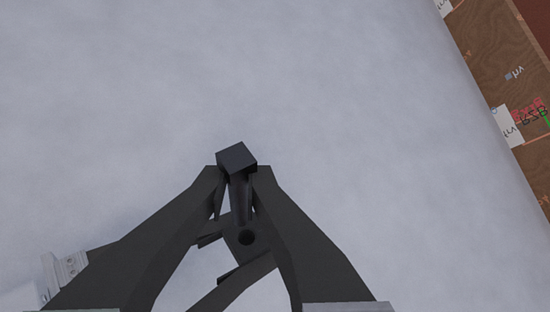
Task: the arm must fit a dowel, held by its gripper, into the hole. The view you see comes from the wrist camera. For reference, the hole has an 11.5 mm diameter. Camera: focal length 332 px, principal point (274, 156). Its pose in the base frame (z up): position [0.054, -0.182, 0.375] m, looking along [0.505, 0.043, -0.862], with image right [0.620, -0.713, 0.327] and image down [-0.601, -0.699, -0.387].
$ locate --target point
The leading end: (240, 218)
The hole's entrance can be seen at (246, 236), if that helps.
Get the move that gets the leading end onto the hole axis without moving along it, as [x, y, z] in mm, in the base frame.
[2.8, -1.0, 0.4]
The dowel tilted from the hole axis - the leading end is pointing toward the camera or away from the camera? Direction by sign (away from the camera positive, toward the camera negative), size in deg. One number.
0
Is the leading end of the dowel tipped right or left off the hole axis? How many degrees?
0°
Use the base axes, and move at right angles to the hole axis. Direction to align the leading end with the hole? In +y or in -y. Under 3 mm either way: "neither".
neither
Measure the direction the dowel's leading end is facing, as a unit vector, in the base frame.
[0.00, -0.36, -0.93]
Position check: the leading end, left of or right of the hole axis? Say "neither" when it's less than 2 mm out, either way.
Left
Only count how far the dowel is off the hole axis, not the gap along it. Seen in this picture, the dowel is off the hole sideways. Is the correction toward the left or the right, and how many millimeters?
Toward the right, 2.8 mm
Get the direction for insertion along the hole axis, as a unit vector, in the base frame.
[0.00, -0.36, -0.93]
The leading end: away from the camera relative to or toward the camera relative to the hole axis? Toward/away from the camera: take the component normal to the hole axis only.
Toward
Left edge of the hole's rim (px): (237, 237)
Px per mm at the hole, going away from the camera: 1.4
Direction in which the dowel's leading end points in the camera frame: [-0.05, 0.61, 0.79]
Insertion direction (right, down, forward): [-0.05, 0.61, 0.79]
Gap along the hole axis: 28.9 mm
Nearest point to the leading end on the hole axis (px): (245, 216)
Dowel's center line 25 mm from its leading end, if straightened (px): (239, 196)
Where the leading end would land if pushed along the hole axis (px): (242, 238)
